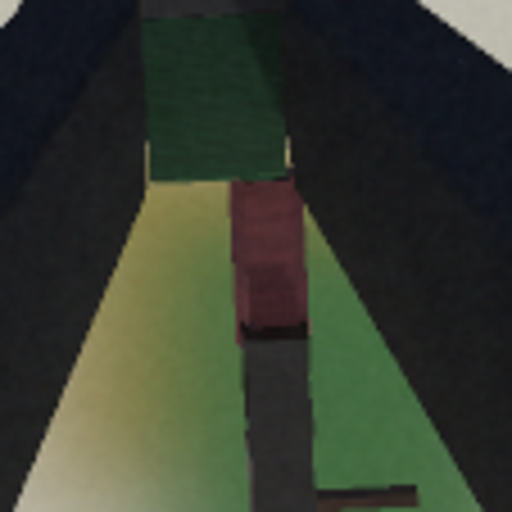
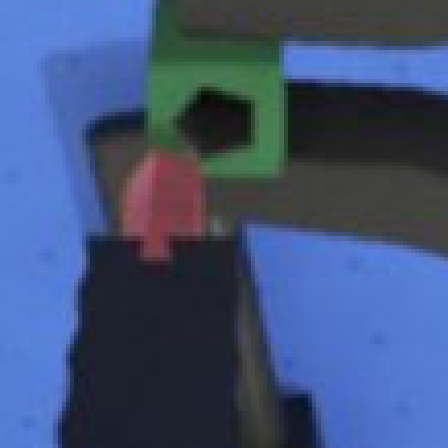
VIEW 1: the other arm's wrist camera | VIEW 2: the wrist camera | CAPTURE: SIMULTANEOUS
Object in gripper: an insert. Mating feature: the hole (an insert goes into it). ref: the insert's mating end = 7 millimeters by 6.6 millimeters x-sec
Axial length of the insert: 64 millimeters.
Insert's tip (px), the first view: (265, 172)
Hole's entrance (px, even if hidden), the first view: (217, 162)
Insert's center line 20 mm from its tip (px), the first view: (275, 381)
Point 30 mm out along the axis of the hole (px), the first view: (234, 483)
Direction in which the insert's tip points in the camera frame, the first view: [-0.05, -1.00, -0.08]
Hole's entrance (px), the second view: (215, 124)
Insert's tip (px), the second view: (168, 179)
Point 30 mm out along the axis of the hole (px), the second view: (213, 329)
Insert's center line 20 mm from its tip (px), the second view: (159, 313)
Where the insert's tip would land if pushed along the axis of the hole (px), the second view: (169, 165)
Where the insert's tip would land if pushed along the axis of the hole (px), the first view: (264, 146)
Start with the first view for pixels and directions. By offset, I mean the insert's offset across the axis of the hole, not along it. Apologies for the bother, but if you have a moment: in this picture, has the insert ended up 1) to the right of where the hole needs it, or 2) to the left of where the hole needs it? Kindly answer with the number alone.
1
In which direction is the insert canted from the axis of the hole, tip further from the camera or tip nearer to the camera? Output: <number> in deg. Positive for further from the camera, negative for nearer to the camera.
0.0
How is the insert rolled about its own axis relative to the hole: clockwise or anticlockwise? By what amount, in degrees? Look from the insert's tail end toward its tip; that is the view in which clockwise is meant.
0.0 degrees
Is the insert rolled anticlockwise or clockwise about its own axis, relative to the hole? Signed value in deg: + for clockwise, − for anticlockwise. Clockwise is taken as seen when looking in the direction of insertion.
0.0
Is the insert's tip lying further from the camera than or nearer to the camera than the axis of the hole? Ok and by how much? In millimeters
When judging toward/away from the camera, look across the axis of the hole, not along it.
4.4 mm further
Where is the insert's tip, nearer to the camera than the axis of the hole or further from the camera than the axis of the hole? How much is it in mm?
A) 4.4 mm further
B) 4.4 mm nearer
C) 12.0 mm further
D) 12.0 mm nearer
A
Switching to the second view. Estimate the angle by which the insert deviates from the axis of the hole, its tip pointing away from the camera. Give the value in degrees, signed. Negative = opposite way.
0.0
